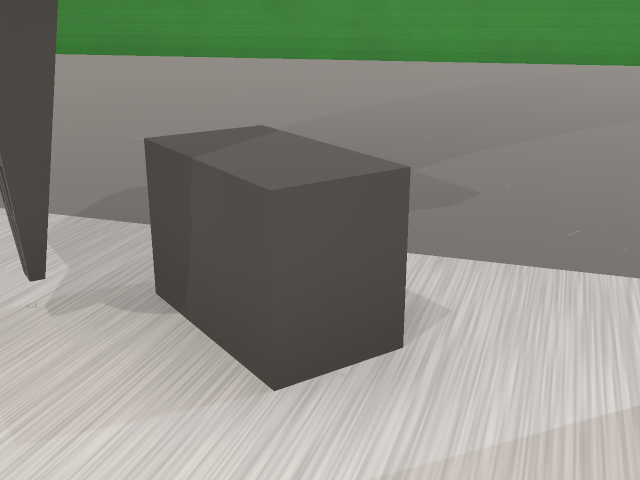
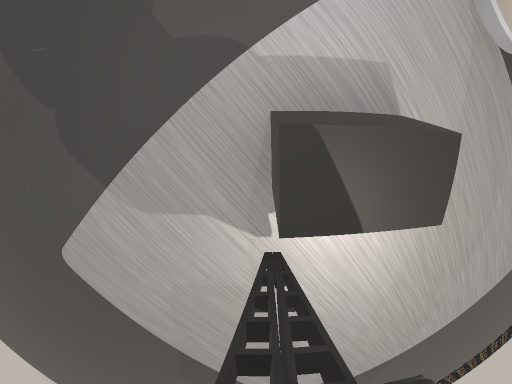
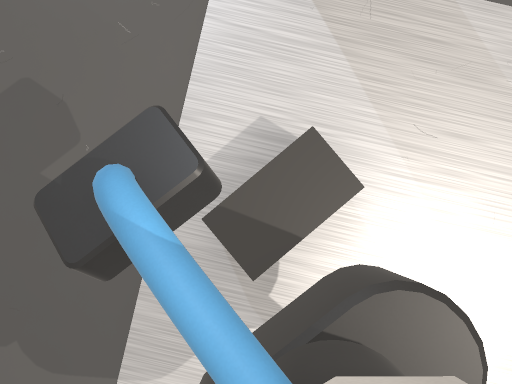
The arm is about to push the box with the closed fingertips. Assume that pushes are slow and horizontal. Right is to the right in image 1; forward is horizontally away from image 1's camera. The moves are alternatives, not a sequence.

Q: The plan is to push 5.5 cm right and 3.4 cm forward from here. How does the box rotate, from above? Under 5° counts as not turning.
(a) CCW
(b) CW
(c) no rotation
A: b

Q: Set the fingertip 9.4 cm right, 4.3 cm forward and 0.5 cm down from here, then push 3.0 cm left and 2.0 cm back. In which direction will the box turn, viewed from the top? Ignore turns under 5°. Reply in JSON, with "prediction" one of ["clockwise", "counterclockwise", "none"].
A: {"prediction": "counterclockwise"}

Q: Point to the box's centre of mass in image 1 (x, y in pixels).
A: [267, 237]

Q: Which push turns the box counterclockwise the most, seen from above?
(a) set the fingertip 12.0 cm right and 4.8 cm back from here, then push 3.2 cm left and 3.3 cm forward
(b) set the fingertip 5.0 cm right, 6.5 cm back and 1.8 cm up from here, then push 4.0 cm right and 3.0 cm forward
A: (b)

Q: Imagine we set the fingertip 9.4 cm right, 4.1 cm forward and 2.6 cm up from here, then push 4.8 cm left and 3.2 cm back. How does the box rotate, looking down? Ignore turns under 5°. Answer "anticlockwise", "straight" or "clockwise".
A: anticlockwise

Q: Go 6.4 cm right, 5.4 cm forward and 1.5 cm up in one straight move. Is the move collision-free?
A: No

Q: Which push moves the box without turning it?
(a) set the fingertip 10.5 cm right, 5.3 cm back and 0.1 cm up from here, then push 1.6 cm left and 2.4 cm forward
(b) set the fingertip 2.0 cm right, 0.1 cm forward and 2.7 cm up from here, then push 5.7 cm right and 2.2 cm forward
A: (a)

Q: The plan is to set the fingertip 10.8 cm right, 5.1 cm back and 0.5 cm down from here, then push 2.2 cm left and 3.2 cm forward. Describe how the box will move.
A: It slides along with almost no turn.

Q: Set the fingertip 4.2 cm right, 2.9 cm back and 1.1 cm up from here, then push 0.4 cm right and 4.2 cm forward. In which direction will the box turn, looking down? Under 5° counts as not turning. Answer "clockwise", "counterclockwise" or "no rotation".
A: clockwise

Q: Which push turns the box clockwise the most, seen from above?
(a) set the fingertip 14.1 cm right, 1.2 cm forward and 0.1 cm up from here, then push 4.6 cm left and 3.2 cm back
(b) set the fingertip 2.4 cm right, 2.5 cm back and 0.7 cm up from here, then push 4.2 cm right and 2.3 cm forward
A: (a)

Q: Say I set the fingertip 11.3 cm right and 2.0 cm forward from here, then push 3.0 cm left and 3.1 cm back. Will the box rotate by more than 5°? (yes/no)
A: yes

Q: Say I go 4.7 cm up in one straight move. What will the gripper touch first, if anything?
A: Nothing
